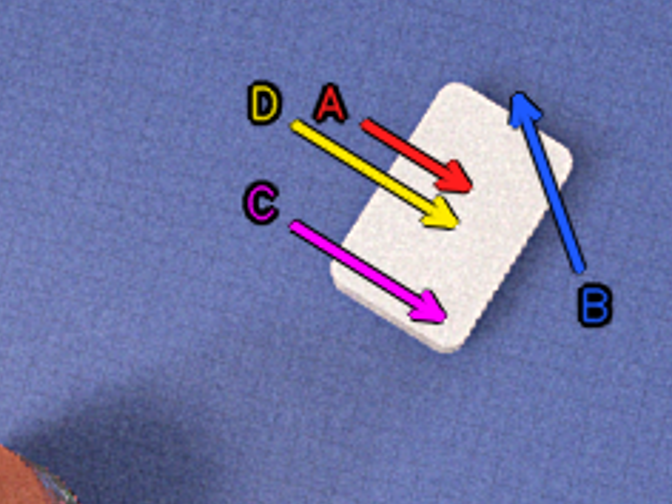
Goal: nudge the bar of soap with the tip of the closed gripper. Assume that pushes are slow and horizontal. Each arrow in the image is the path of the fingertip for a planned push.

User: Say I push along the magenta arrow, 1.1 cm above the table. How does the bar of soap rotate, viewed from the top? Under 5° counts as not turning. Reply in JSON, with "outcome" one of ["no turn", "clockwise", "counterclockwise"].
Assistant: {"outcome": "counterclockwise"}
